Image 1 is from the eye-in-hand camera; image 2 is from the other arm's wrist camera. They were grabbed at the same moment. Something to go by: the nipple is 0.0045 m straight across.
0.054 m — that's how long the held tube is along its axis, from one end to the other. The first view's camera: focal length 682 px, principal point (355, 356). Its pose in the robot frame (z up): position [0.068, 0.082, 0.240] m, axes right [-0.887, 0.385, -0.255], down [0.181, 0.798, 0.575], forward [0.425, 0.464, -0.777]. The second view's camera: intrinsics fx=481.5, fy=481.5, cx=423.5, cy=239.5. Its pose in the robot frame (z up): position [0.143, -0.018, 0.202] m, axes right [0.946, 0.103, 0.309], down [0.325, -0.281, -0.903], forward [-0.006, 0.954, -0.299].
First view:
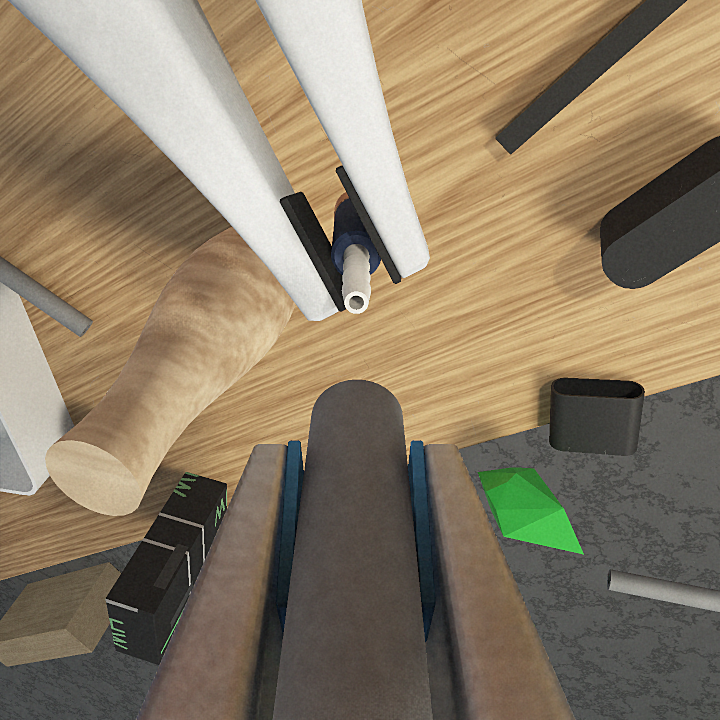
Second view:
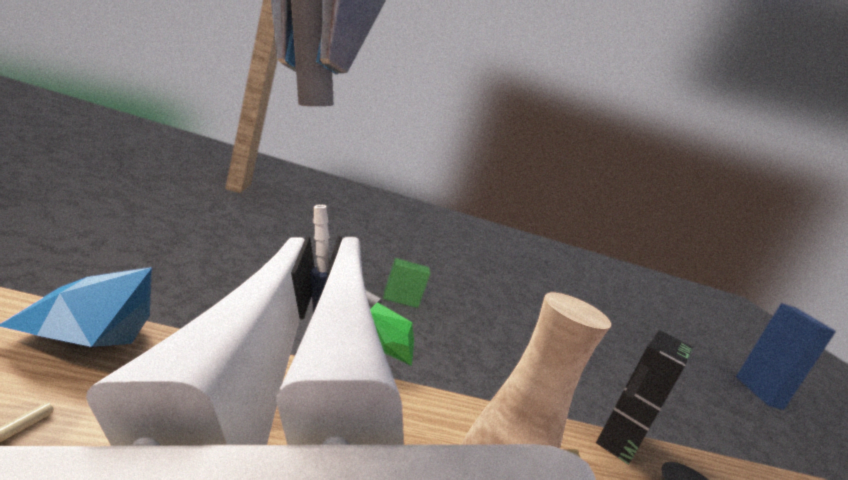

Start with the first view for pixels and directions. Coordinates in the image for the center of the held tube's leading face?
(357, 418)
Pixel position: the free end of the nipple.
(356, 302)
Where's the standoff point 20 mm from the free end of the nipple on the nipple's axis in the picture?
(356, 366)
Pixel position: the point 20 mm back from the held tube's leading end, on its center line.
(355, 546)
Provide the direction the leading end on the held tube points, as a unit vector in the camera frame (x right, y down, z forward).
[0.01, -0.45, 0.89]
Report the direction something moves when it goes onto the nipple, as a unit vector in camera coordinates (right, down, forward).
[0.00, -0.46, 0.89]
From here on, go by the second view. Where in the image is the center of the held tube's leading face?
(316, 105)
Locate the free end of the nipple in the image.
(320, 206)
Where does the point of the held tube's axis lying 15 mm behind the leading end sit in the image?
(313, 49)
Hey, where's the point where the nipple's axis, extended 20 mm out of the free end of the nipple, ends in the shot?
(316, 140)
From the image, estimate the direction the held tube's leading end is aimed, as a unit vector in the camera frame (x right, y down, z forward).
[-0.02, 0.94, 0.34]
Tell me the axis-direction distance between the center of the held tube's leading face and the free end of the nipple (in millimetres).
30.0
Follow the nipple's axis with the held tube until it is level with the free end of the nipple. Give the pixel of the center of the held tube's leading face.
(322, 205)
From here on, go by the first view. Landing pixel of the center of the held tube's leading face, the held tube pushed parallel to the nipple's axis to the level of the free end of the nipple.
(356, 309)
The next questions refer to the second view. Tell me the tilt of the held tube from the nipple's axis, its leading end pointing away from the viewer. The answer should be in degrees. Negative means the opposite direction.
1
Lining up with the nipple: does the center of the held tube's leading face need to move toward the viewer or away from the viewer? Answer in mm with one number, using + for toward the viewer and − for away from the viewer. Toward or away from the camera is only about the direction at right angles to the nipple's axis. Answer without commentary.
0.8
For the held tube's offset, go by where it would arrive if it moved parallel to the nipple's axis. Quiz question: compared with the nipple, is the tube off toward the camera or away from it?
Away from it
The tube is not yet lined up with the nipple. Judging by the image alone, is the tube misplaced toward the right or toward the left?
Toward the right
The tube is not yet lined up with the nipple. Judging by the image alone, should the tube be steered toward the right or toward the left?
Toward the left
